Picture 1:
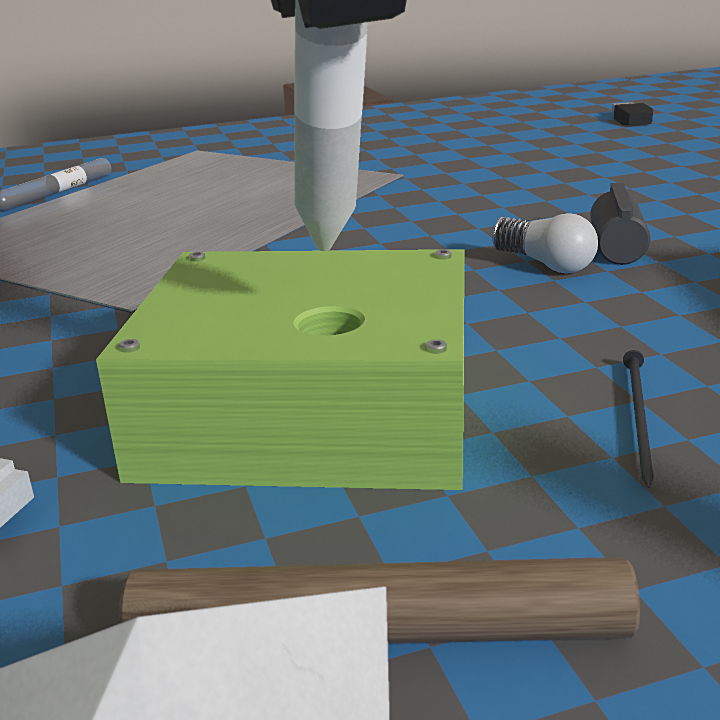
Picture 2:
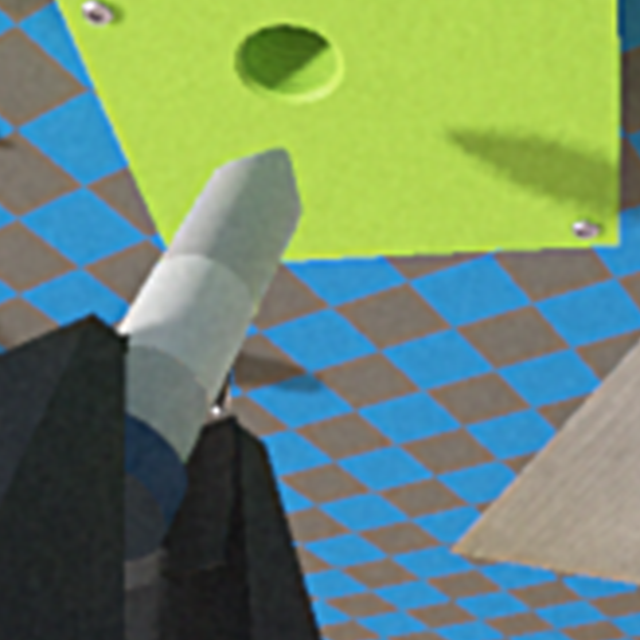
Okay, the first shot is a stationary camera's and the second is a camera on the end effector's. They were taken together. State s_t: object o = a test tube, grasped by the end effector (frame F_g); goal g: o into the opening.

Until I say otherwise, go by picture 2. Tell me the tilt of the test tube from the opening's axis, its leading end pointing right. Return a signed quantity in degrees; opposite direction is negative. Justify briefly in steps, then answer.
Leading end at [279, 156]
50 mm back along its center line: [148, 398]
If it were straight, that would be at [240, 486]
The difference has a component of 97.6 px left
At about 9.0 px/mm, that's 97.6 / 9.0 = 10.8 mm
Its tail end leans asin(10.8 / 50) = 12° that way, so its leading end points right
=> 12
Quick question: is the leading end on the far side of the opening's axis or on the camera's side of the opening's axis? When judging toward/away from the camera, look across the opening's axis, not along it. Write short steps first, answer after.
Picture 2: leading end at [279, 156], opening at [288, 65]
Picture 1: leading end at [323, 246], opening at [329, 320]
Let g be the gap along the axis, d the offset away from picture 2's camera, and s the offset to the right in picture 2
s ≈ 0.4 mm
In picture 2 it looks 12.5 mm out along the axis: 0.7 g + 0.71 d = 12.5
In picture 1 it looks 16.0 mm out along the axis: 0.91 g + 0.36 d + 0.18 s = 16.0
Solving: g = 17.3 mm, d = 0.6 mm
=> far side
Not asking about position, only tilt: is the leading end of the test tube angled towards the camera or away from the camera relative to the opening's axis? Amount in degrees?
away, 15°
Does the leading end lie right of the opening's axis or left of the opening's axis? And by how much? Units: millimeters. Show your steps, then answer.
Leading end at [279, 156], opening at [288, 65]
Gap along the axis ≈ 17.2 mm
Pushed straight in, it lands at [291, 68]
Its miss has a component of 2.9 px right
Scale that way ≈ 6.94 px/mm
Offset = 2.9 / 6.94 = 0.4 mm
=> right, 0.4 mm
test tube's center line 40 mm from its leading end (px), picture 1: [329, 75]
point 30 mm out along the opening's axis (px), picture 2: [267, 227]
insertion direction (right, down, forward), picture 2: [0.04, -0.87, 0.49]
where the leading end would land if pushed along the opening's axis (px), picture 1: [328, 319]
